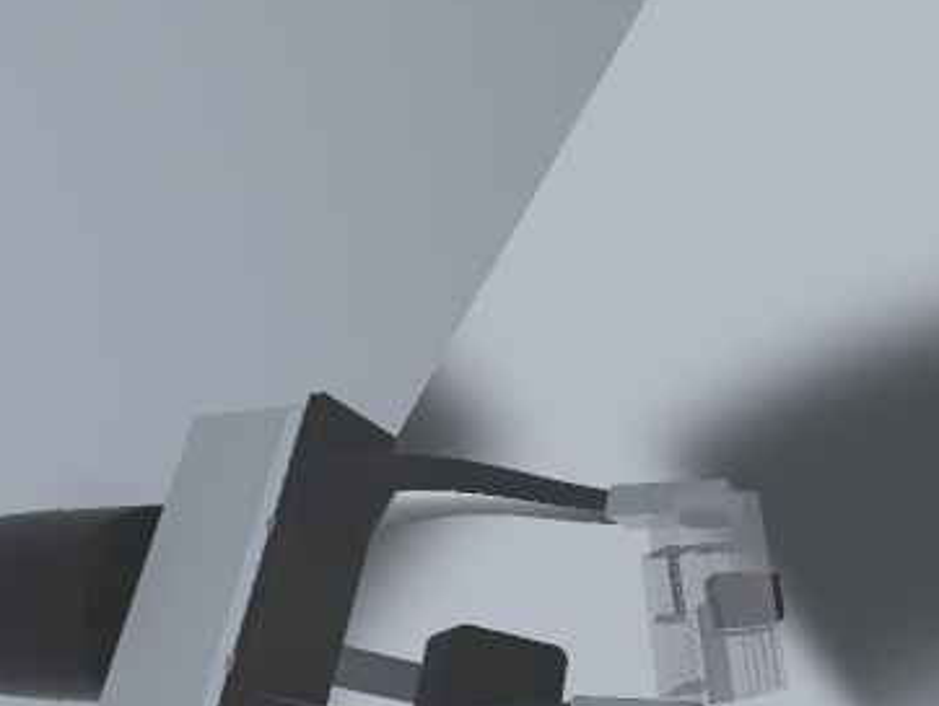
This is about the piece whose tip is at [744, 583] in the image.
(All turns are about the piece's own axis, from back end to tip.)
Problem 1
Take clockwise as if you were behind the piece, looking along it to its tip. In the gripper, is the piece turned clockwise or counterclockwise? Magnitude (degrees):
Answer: clockwise, 17°
